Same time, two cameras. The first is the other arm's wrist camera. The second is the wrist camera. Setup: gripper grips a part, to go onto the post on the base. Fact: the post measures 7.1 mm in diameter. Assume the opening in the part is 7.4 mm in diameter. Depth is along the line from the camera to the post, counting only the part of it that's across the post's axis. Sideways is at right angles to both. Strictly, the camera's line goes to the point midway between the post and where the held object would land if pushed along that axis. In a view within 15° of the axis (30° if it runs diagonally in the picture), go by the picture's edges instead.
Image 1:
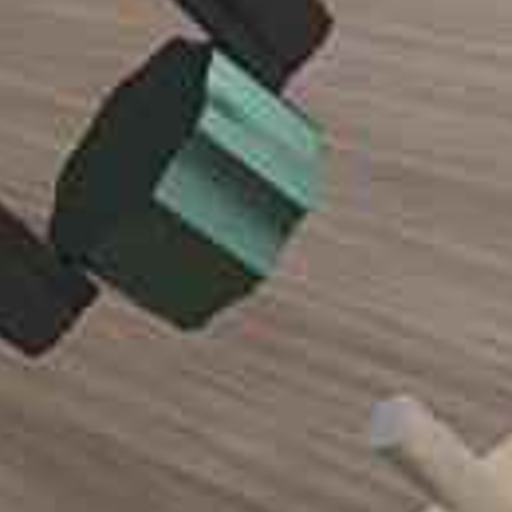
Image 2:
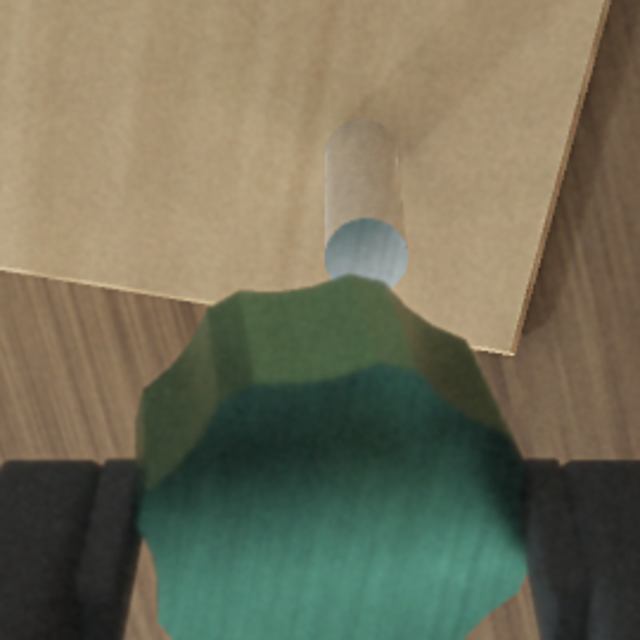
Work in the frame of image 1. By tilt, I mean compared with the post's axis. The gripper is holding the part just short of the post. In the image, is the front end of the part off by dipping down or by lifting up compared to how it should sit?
up
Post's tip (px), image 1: x=390, y=420
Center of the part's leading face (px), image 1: x=236, y=224
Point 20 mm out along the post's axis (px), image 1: x=268, y=308
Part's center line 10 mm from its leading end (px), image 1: x=158, y=166
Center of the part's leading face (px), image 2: x=314, y=437
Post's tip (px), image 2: x=366, y=257
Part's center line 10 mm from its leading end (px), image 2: x=332, y=512
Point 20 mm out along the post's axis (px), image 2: x=371, y=363
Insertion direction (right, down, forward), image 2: [0.00, -0.51, 0.86]
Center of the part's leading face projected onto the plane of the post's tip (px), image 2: x=317, y=277
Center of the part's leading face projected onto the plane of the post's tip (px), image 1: x=408, y=386
